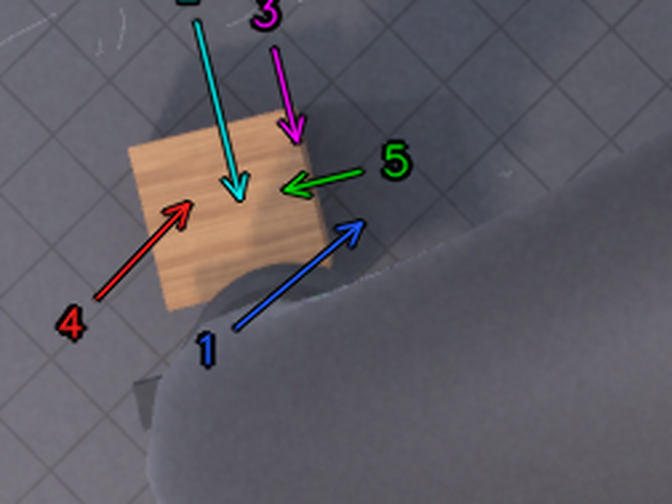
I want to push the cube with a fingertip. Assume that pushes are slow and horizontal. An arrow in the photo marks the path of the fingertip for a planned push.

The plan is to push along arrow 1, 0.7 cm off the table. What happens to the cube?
It slides, and turns counterclockwise by about 20° (seen from above).
